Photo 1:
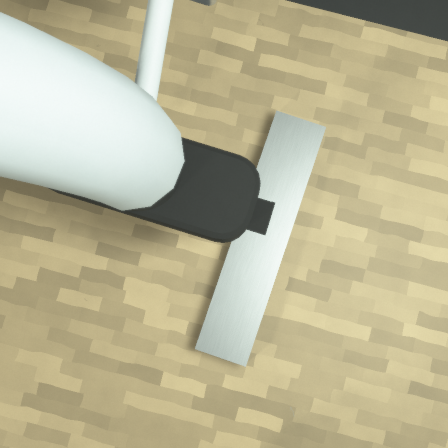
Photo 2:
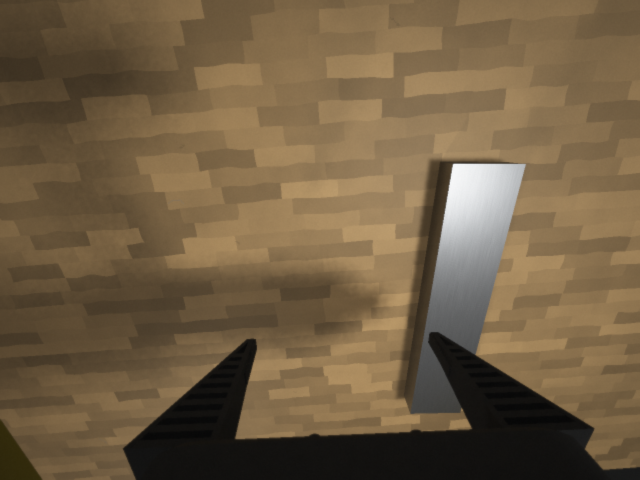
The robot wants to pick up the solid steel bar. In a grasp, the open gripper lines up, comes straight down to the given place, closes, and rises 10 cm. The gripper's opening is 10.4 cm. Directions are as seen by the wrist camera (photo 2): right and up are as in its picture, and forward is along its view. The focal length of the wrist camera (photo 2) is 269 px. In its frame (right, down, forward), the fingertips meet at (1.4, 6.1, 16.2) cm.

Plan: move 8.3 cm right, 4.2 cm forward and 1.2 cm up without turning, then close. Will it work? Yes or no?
Yes
